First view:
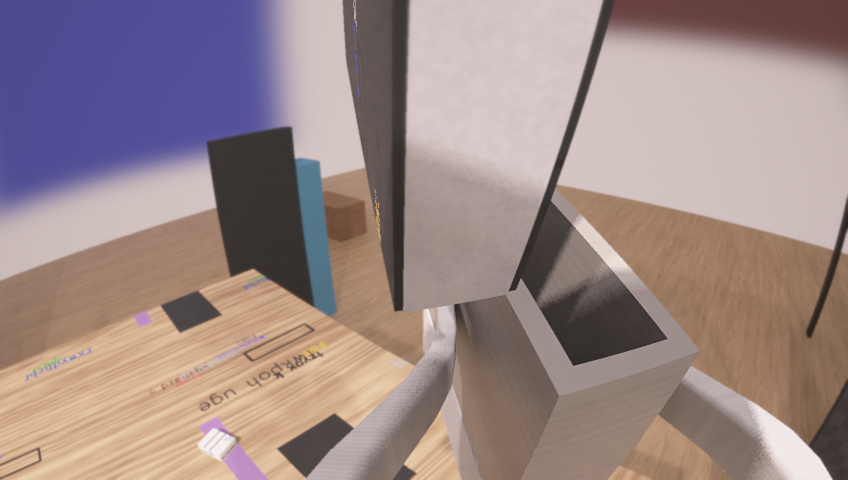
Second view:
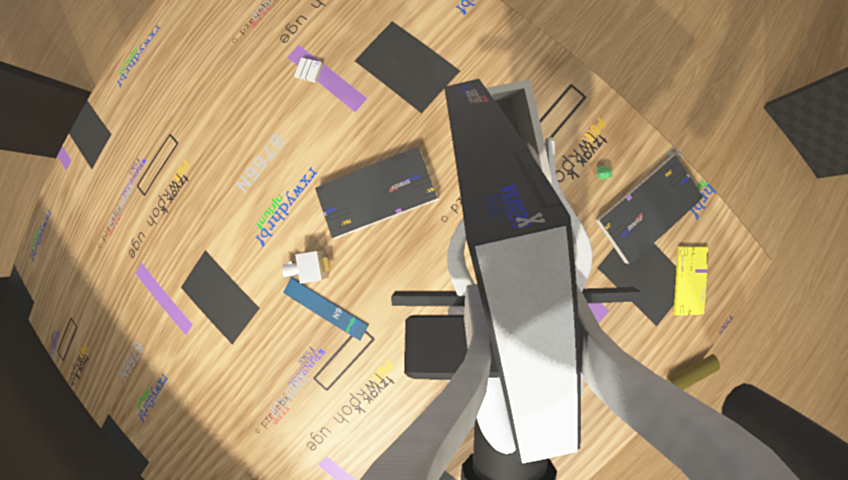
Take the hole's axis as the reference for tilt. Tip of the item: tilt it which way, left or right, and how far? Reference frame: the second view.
2° to the right
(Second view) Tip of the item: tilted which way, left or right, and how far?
2° to the left
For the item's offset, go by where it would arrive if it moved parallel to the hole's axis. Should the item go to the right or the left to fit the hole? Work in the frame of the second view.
It should go to the right.
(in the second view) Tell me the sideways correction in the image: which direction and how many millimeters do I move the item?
Right, 22.0 mm
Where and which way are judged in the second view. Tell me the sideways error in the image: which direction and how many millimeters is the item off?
Left, 22.0 mm
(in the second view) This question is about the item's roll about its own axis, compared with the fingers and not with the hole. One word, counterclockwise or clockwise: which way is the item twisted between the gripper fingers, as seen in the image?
counterclockwise
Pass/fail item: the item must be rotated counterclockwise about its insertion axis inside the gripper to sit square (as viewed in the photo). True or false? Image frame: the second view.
False
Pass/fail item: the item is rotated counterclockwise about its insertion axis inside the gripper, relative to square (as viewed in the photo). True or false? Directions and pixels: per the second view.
True
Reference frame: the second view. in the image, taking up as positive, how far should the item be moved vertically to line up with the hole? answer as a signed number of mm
-2.2 mm
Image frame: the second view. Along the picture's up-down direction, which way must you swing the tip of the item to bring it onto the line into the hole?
Downward
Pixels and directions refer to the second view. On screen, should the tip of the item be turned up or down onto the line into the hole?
down
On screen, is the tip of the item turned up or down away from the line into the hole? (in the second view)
up
